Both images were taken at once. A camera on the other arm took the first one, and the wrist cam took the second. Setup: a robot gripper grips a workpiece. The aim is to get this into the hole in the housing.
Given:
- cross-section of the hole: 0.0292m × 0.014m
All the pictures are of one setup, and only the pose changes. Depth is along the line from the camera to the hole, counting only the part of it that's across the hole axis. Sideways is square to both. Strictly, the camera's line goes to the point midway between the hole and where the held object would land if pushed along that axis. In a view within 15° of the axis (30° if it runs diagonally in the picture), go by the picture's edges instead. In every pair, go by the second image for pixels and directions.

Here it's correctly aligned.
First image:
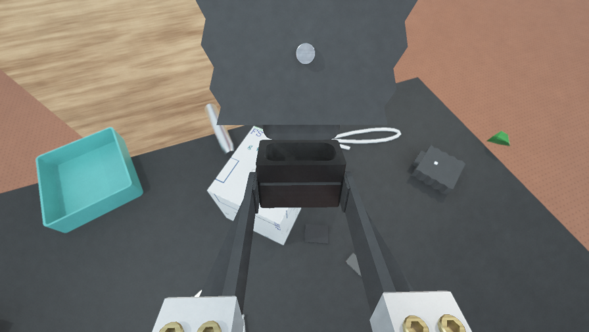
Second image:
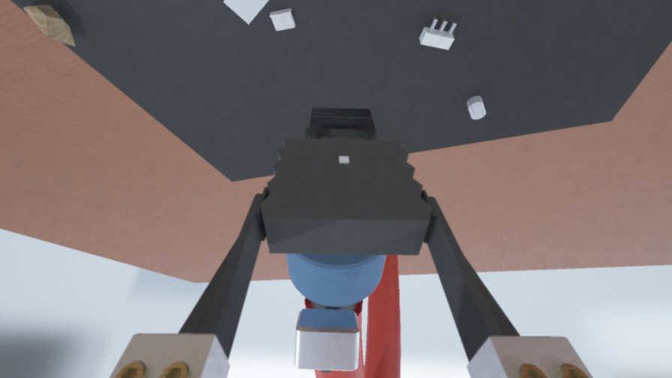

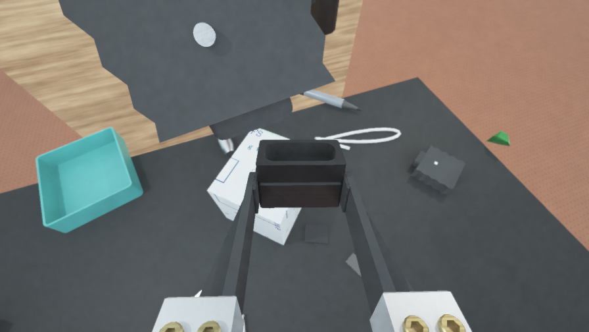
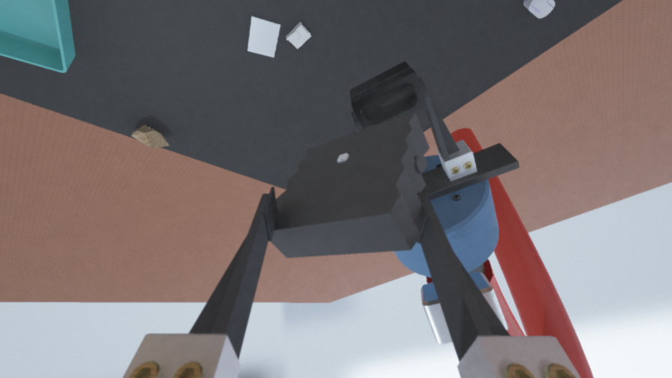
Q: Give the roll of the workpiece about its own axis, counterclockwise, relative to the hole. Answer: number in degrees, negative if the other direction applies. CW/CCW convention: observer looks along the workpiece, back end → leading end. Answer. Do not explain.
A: 2
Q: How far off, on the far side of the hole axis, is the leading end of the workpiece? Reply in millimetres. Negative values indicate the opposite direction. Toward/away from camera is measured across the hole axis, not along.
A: 7.0
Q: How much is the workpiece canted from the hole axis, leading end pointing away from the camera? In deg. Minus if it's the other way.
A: -1
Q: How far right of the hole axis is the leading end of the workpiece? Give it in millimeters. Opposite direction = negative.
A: -15.8
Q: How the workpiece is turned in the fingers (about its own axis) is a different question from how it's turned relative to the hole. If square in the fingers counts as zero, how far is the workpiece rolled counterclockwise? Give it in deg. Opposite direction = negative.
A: 33
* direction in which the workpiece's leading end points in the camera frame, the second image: [0.29, -0.68, 0.67]

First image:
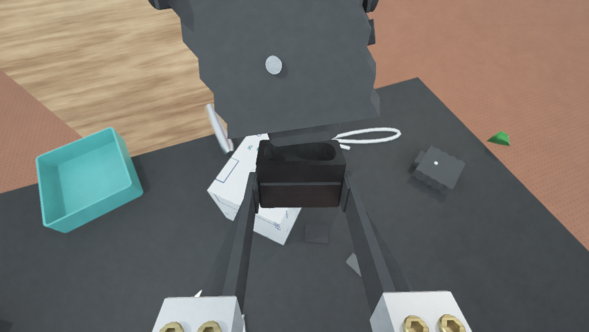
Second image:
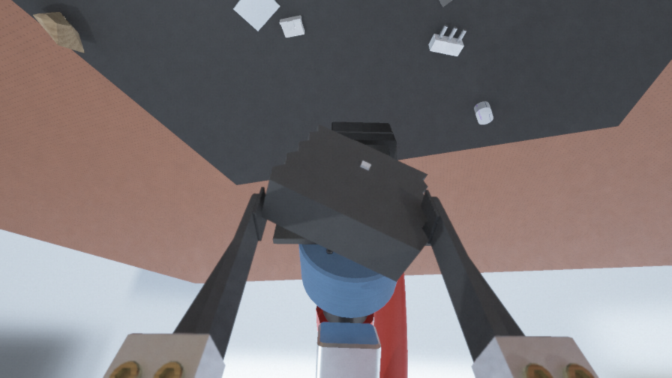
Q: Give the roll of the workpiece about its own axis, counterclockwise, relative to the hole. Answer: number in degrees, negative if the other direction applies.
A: -18
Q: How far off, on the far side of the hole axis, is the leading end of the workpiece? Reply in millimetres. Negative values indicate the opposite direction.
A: -1.5
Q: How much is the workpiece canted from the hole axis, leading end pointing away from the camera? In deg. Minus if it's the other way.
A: 10
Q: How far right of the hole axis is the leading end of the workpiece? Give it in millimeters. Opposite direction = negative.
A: 2.4
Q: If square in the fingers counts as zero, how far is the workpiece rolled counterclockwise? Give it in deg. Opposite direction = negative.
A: -18
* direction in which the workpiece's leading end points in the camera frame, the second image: [0.27, -0.50, 0.82]

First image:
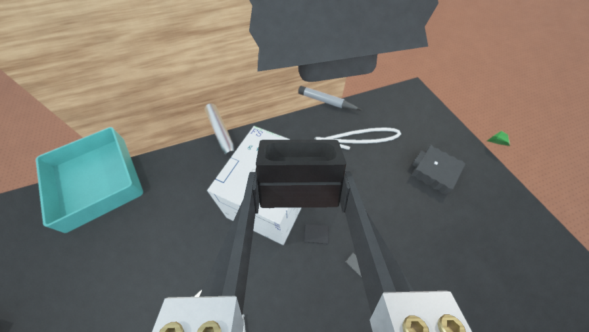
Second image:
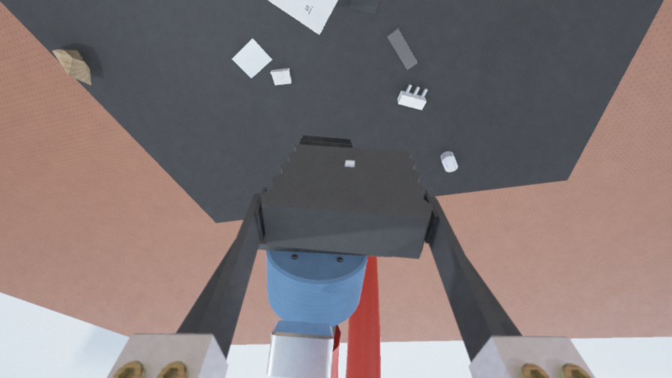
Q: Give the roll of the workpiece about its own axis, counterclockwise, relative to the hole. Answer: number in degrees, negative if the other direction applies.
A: 4
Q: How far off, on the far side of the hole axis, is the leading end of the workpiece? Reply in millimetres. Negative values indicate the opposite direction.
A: -9.6
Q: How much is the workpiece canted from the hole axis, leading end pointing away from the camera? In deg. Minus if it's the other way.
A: -4
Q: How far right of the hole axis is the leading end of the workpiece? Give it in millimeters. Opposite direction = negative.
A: 15.7
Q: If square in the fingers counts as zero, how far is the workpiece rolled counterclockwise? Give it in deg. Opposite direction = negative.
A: 0
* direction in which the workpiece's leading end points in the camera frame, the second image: [0.11, -0.49, 0.87]
